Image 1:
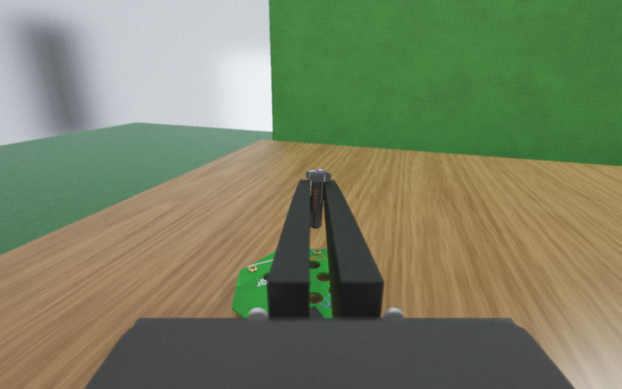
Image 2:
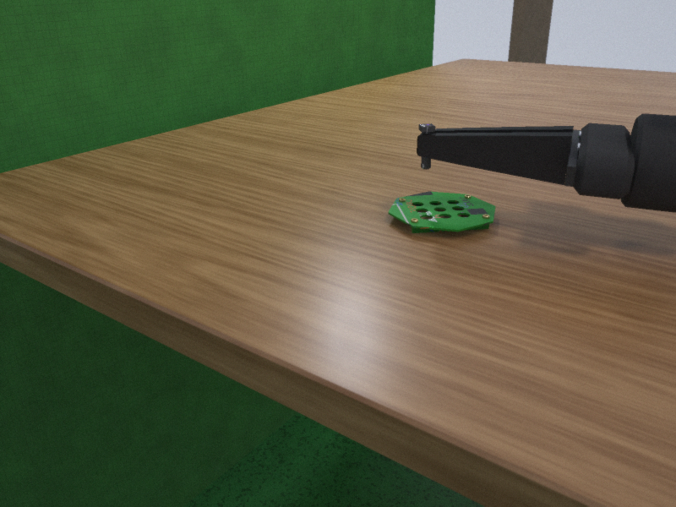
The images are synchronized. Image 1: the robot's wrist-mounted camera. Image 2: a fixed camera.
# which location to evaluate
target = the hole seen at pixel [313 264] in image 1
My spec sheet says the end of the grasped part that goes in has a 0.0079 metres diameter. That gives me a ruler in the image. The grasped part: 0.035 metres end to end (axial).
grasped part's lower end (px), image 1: (315,226)
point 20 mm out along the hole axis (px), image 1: (313,238)
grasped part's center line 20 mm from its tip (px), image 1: (317,196)
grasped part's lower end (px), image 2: (425,168)
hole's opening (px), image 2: (417,204)
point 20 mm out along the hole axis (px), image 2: (418,181)
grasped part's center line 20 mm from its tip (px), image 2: (426,144)
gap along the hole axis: 31 mm
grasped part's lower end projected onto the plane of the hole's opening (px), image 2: (424,204)
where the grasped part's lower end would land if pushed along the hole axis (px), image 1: (314,269)

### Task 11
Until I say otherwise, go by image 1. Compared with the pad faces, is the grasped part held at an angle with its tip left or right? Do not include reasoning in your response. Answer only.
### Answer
left

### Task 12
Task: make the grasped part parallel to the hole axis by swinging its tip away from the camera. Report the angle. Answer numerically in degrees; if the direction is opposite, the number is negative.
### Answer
2

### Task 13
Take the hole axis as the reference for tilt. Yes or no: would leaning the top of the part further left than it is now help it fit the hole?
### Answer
yes

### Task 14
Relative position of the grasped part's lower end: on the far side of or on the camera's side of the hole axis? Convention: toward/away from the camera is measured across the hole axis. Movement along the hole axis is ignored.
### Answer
camera's side
